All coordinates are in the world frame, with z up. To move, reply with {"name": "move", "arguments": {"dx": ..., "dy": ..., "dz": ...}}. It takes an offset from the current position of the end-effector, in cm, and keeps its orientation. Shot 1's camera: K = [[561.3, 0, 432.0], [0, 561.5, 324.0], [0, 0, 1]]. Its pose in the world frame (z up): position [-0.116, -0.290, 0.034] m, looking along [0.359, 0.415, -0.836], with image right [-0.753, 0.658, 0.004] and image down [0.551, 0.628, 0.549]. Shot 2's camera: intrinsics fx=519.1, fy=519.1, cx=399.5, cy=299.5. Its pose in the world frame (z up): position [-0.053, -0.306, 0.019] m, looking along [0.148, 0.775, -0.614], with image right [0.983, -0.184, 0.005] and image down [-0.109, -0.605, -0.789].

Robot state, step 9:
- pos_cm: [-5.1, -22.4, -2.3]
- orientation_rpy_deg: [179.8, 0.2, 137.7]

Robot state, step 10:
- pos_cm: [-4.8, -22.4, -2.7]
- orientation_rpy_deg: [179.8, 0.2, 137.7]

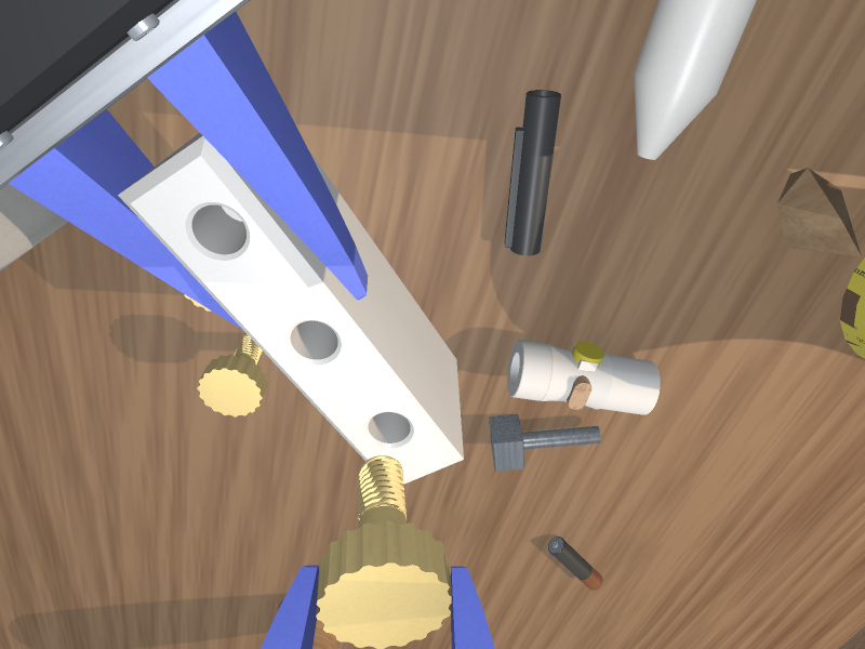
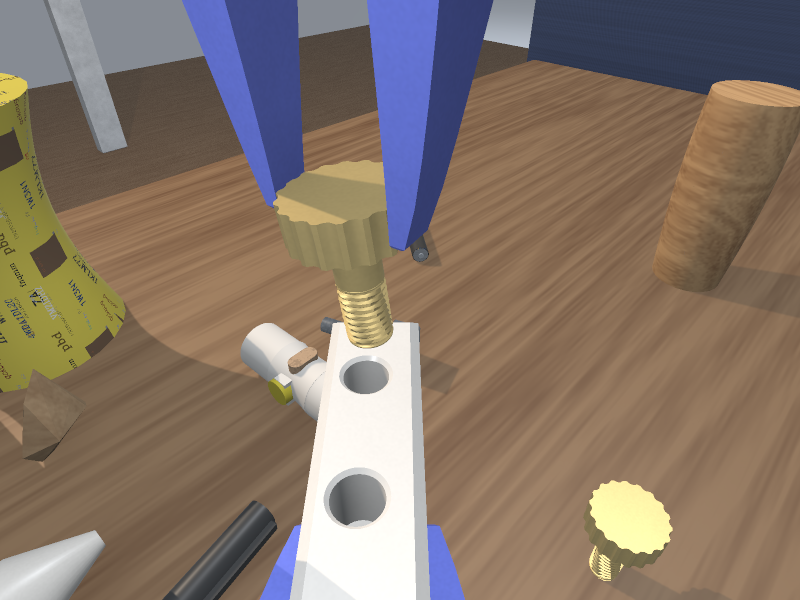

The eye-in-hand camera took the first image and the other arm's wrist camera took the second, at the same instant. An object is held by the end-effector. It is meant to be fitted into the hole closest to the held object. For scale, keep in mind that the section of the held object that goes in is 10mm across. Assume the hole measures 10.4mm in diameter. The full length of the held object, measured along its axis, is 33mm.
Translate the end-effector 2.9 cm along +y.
{"name": "move", "arguments": {"dx": 0.0, "dy": 2.9, "dz": 0.0}}
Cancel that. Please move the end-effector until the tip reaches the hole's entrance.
{"name": "move", "arguments": {"dx": -0.1, "dy": 0.0, "dz": -1.2}}
